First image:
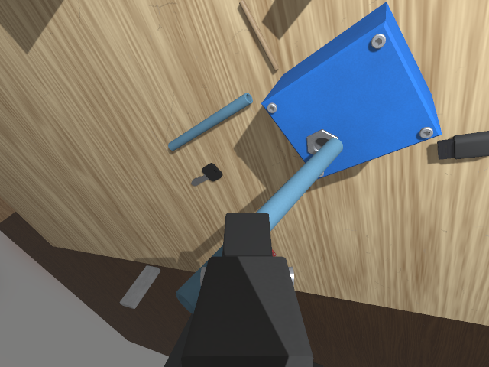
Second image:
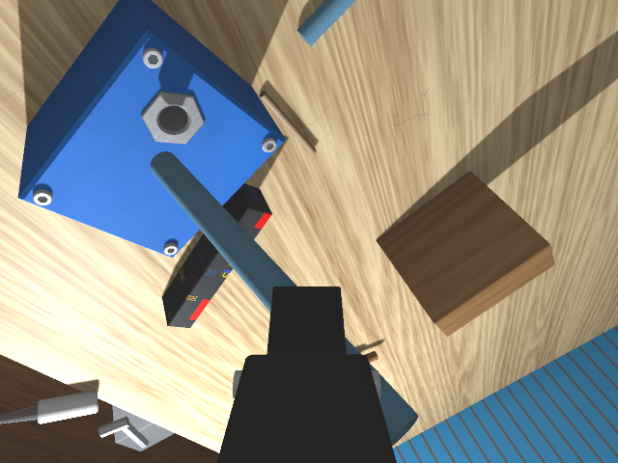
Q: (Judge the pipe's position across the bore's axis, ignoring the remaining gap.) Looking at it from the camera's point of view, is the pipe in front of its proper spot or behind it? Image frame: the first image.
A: front
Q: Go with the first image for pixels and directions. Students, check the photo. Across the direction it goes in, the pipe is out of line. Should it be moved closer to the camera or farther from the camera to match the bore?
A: Farther
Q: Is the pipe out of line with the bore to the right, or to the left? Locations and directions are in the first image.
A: right
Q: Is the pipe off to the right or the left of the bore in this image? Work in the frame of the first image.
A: The right
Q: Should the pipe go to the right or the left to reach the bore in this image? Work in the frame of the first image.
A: The left
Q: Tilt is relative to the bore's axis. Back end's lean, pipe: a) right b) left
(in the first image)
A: b
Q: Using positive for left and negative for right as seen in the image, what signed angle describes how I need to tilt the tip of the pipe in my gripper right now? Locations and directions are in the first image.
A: 16°
